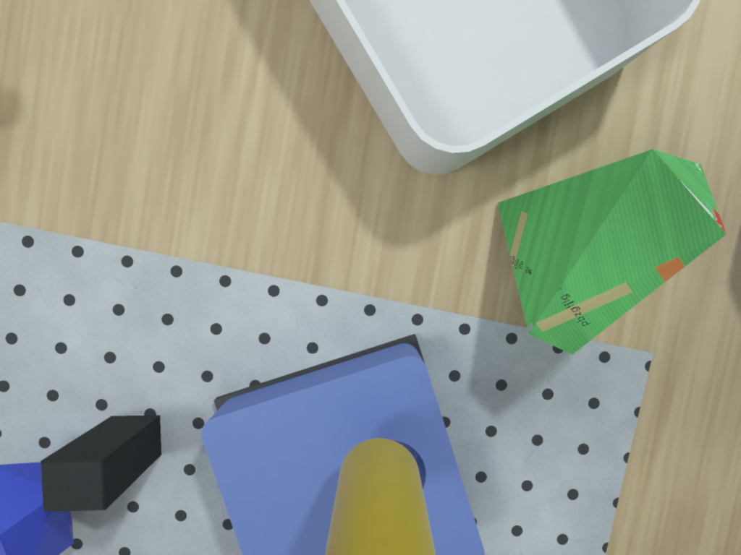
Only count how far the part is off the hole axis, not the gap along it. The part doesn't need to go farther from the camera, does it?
Yes, it does.

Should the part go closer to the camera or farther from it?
Farther

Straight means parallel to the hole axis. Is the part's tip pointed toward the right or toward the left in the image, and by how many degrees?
Toward the right, 2°

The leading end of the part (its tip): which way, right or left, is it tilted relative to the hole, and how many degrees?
Right, 2°

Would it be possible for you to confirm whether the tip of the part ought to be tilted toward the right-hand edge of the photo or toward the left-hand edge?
It ought to be tilted toward the left-hand edge.

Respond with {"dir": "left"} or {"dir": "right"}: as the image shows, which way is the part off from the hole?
{"dir": "left"}

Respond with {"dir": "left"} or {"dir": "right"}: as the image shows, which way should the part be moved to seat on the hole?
{"dir": "right"}

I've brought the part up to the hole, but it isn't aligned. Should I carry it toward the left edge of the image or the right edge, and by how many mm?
The right edge, 4.3 mm
